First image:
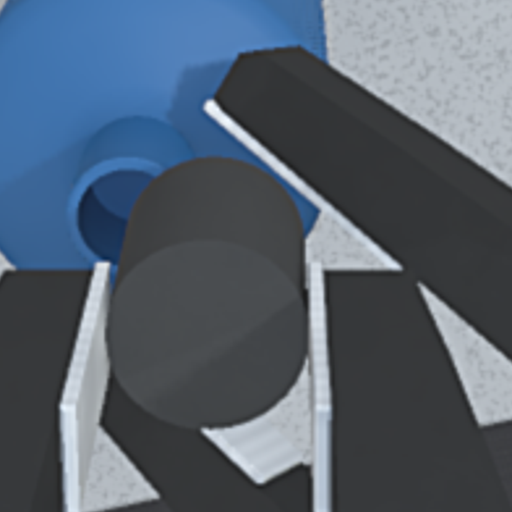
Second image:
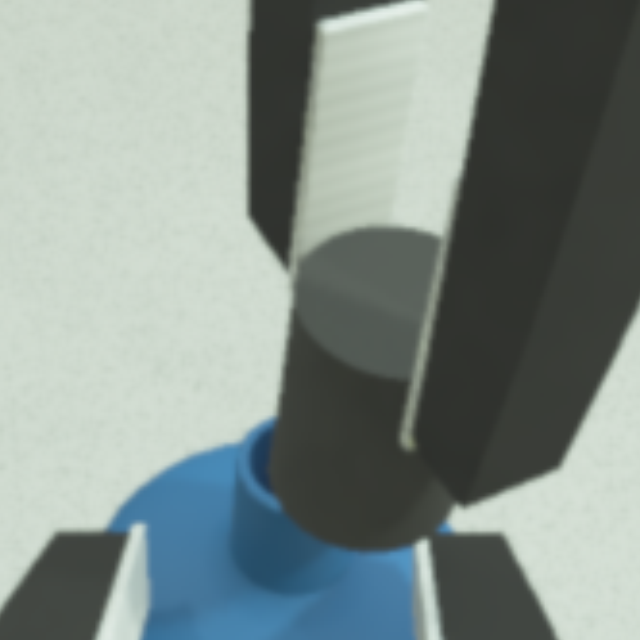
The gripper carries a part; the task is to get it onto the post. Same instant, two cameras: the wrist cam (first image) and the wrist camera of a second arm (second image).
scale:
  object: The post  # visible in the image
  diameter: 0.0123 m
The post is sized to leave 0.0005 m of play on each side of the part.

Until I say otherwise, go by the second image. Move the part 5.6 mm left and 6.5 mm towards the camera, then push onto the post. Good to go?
No. That move goes the wrong way. Shift the part 5.6 mm left and 6.5 mm away from the camera. Then push it straight on.
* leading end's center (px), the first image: (215, 240)
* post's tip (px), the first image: (128, 218)
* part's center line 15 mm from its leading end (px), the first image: (210, 304)
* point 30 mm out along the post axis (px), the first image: (98, 354)
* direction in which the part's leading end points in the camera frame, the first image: [0.00, -0.29, 0.96]
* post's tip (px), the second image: (302, 461)
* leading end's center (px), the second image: (363, 477)
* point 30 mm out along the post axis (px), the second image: (335, 219)
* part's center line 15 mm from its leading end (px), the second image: (389, 358)
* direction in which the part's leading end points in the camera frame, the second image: [-0.12, 0.65, 0.75]
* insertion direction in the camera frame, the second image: [-0.10, 0.65, 0.75]
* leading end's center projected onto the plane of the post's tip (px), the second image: (354, 527)
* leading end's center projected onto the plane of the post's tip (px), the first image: (217, 212)
